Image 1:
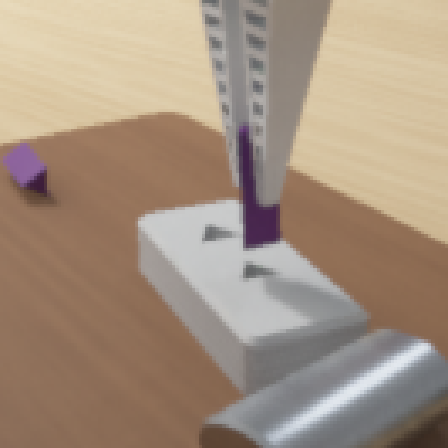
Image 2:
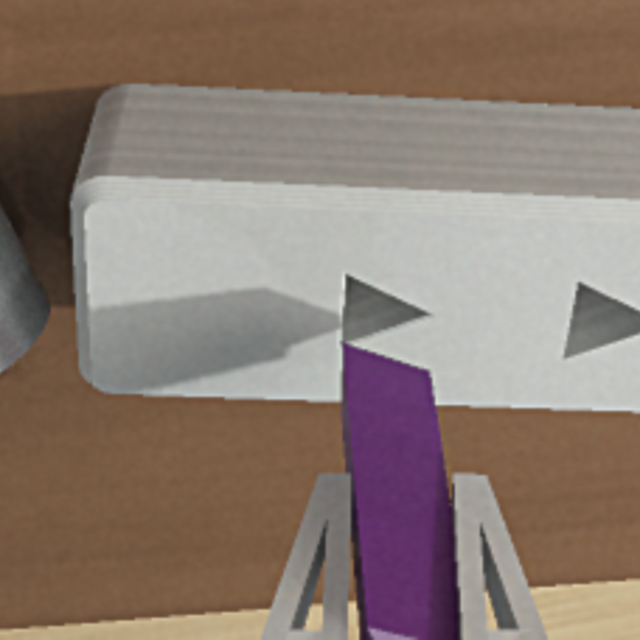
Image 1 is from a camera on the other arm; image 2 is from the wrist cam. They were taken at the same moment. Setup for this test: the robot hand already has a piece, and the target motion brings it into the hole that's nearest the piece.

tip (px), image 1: [256, 244]
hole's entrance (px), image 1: [256, 271]
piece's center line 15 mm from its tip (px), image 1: [254, 184]
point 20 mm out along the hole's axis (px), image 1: [256, 194]
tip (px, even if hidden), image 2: [370, 370]
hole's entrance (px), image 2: [372, 313]
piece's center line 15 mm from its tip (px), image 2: [385, 509]
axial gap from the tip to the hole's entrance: 7.1 mm
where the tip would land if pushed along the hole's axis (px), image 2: [371, 313]
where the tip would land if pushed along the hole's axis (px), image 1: [256, 271]

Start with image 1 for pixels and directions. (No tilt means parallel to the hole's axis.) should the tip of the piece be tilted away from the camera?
yes

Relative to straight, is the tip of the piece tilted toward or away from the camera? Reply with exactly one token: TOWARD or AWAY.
TOWARD

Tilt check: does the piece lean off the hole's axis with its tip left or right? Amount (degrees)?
2.4 degrees right

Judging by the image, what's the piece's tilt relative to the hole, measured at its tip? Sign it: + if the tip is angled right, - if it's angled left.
2.4°
